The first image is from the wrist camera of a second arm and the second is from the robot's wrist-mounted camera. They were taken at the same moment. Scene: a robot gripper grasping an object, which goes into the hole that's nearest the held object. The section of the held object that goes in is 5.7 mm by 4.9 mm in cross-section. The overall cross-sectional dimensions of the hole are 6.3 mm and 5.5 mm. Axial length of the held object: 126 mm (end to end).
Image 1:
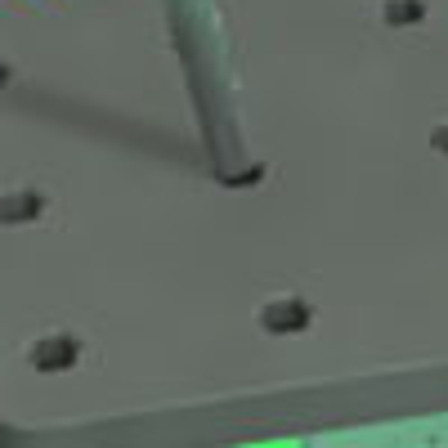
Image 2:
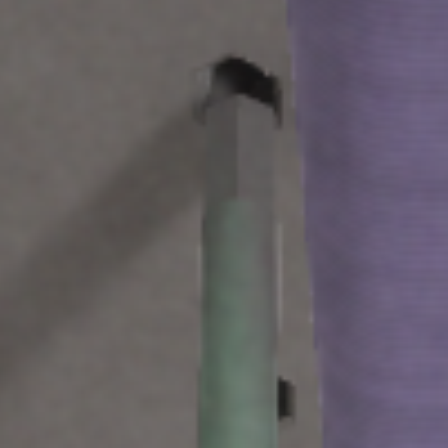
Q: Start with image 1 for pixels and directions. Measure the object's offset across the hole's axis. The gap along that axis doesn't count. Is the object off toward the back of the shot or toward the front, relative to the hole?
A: Toward the front

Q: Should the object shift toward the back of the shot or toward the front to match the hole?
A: Toward the back

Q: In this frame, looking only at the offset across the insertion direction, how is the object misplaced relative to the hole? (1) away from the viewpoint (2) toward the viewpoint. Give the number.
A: 2

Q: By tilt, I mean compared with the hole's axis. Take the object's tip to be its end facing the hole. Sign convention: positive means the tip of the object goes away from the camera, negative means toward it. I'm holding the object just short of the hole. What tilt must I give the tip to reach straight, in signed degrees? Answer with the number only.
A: -11

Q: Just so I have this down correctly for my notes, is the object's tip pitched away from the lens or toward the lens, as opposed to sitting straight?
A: Away

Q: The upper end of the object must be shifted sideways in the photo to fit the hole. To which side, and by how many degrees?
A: Right, 10°

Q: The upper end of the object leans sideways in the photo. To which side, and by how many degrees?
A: Left, 10°

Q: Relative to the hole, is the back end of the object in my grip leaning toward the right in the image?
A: No
